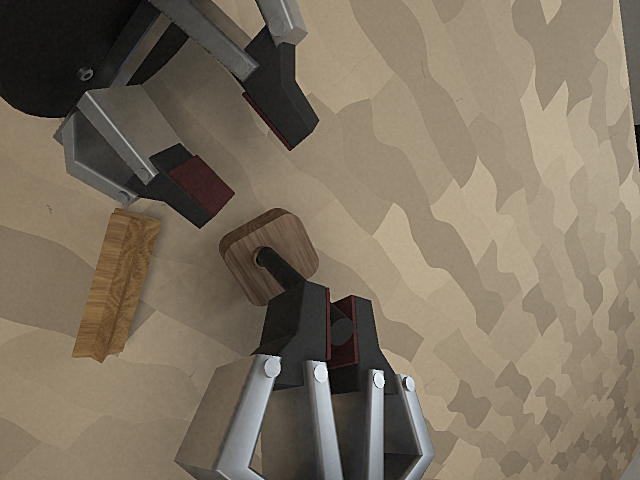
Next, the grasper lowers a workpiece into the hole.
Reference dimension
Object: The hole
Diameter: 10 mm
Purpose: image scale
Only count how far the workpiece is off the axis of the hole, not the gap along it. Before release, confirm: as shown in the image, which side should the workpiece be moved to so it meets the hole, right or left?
Right
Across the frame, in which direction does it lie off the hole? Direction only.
left
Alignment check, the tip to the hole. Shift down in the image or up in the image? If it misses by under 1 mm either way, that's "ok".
down
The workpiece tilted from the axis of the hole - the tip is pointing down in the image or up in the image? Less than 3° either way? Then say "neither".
neither
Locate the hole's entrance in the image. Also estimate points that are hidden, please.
(264, 259)
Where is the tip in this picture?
(266, 255)
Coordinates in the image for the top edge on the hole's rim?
(263, 251)
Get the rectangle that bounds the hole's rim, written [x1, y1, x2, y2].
[256, 251, 272, 267]
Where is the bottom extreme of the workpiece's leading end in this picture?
(266, 263)
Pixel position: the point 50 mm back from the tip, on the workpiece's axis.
(302, 292)
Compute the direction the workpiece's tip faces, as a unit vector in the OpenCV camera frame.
[-0.45, -0.26, 0.85]
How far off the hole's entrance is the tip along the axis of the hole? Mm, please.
8.7 mm
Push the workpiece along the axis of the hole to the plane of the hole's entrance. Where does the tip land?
(261, 250)
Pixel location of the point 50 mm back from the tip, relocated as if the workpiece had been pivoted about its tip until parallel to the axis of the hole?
(302, 292)
